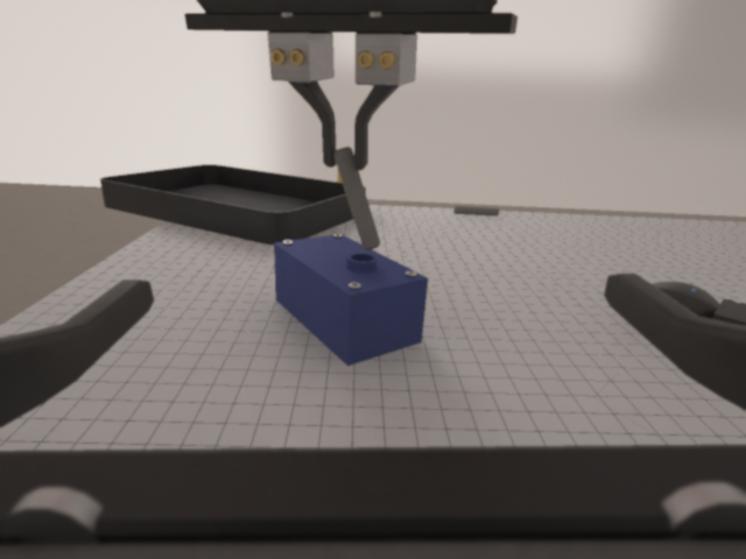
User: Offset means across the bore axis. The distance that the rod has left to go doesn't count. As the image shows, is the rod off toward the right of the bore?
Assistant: Yes

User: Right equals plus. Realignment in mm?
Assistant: -4.5 mm

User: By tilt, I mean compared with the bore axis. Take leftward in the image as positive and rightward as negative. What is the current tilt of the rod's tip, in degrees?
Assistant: -20°

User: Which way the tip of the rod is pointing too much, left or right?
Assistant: It points too much to the right.

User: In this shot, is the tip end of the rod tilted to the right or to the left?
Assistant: It's tilted to the right.

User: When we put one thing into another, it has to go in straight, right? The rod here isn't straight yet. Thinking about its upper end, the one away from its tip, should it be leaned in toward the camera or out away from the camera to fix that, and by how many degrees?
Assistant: In toward the camera, 8 degrees.

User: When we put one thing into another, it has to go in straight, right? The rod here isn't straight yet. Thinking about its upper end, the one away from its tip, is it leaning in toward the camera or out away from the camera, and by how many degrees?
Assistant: Out away from the camera, 8 degrees.
